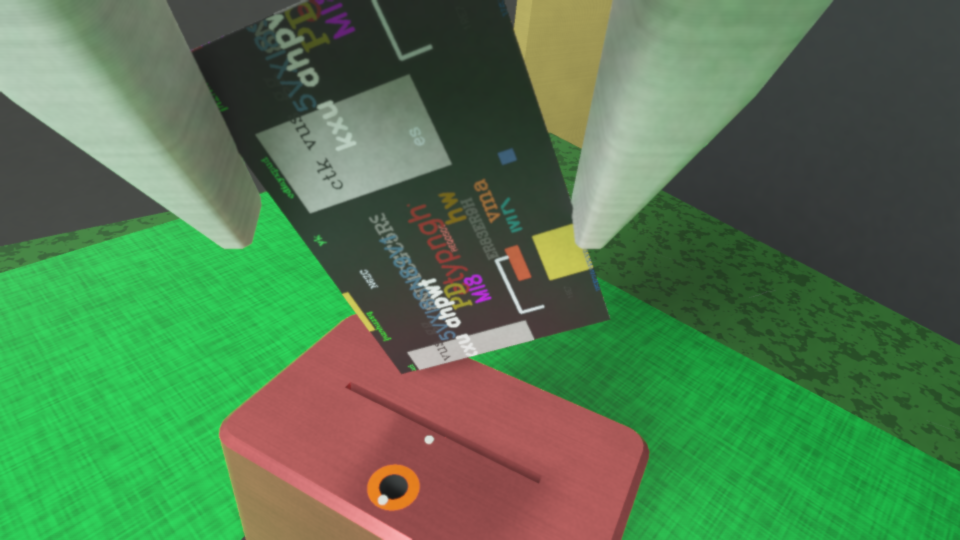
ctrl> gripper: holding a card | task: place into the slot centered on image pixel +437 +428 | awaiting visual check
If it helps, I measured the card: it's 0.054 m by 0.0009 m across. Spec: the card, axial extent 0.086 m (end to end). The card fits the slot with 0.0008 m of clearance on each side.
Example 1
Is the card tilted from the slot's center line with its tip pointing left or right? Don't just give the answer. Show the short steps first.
Tip at x=501, y=347
50 mm back along its center line: x=414, y=183
If it were straight, that would be at x=529, y=157
The difference has a component of 111.3 px left
At about 5.17 px/mm, that's 111.3 / 5.17 = 21.5 mm
Its top leans asin(21.5 / 50) = 25° that way, so its tip points right
Final answer: Right
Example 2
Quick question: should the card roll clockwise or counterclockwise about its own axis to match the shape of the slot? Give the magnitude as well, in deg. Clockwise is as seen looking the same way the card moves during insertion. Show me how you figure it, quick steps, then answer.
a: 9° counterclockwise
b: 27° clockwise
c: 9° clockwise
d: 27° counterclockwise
Across its tip, its midline runs from x=406, y=372 to x=604, y=320
Matched to the slot, that would run from x=420, y=335 to x=601, y=362
So it's rolled about 27° counterclockwise
Final answer: b
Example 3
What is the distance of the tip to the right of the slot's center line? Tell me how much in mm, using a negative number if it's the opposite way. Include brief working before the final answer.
Tip at x=501, y=347, slot at x=437, y=428
Gap along the axis ≈ 19.1 mm
Pushed straight in, it lands at x=493, y=401
Its miss has a component of 52.3 px right
Scale that way ≈ 3.92 px/mm
Offset = 52.3 / 3.92 = 13.3 mm
Final answer: 13.3
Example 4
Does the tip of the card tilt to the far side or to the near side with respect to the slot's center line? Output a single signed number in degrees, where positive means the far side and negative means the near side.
8
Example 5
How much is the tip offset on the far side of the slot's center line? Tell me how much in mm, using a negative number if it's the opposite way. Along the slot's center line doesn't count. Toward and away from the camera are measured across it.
11.1
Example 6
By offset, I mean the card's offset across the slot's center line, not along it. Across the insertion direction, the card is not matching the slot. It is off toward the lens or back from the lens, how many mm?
Back from the lens, 11.1 mm.
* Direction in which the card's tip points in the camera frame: [0.36, 0.71, 0.61]
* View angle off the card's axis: 45°
